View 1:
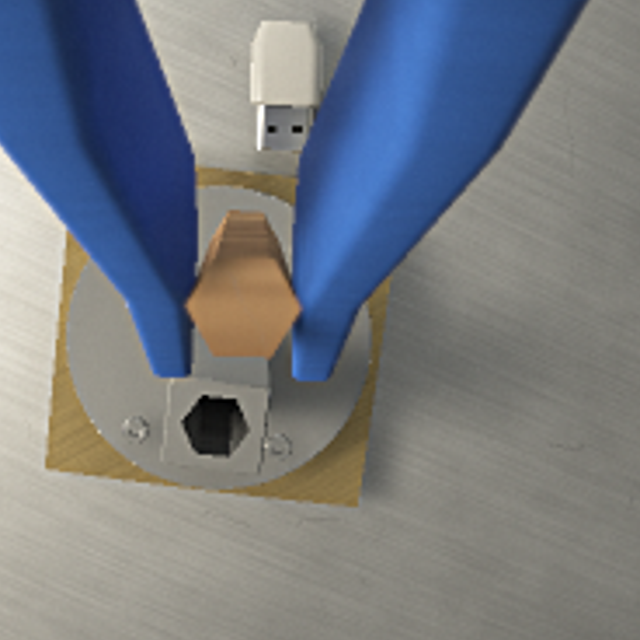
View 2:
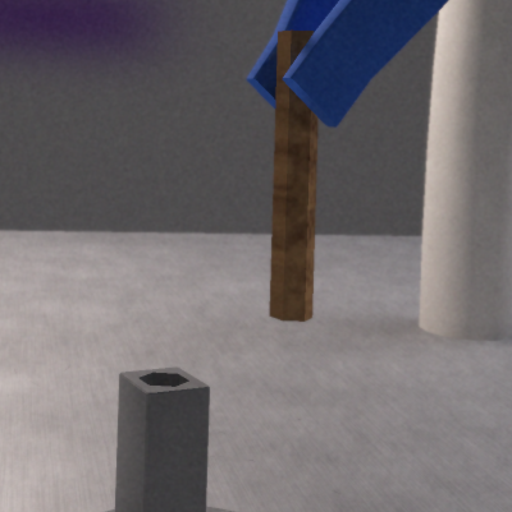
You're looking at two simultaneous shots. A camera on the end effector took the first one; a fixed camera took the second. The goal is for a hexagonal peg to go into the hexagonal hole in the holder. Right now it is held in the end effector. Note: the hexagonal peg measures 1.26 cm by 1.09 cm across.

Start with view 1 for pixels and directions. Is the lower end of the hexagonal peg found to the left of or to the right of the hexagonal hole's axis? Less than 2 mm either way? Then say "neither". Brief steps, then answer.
Leading end at (245, 240), hexagonal hole at (215, 426)
Gap along the axis ≈ 14.9 mm
Pushed straight in, it lands at (245, 233)
Its miss has a component of 28.6 px to the right
Scale that way ≈ 4.95 px/mm
Offset = 28.6 / 4.95 = 5.8 mm
So: Right
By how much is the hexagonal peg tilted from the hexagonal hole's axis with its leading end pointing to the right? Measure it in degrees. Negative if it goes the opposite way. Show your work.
Leading end at (245, 240)
50 mm back along its center line: (244, 271)
If it were straight, that would be at (244, 271)
The difference has a component of 0.0 px to the left
At about 7.15 px/mm, that's 0.0 / 7.15 = 0.0 mm
Its tail end leans asin(0.0 / 50) = 0° that way
So: 0
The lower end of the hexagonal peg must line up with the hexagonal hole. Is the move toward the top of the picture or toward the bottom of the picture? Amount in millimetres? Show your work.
Leading end at (245, 240), hexagonal hole at (215, 426)
Gap along the axis ≈ 14.9 mm
Pushed straight in, it lands at (245, 233)
Its miss has a component of 193.5 px toward the top of the picture
Scale that way ≈ 4.9 px/mm
Offset = 193.5 / 4.9 = 39.5 mm
So: Down, 39.5 mm
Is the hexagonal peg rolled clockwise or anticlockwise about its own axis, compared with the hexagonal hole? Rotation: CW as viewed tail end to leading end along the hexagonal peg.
Anticlockwise
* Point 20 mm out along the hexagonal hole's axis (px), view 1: (212, 454)
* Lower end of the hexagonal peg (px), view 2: (290, 316)
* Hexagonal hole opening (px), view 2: (163, 379)
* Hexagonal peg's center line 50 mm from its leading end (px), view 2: (295, 145)
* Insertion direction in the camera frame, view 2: [-0.03, 1.00, -0.02]
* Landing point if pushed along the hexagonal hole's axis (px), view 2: (289, 368)
